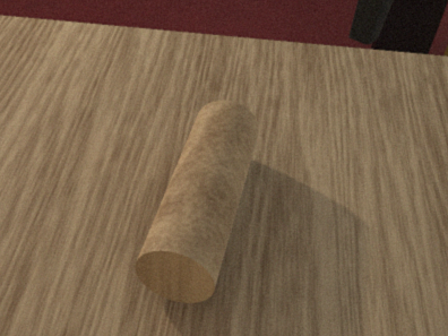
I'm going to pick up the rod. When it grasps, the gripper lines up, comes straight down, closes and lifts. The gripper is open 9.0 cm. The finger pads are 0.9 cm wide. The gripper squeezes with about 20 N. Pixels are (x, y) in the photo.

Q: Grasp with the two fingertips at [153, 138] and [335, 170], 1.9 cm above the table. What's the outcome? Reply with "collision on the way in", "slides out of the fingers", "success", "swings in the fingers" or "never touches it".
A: success
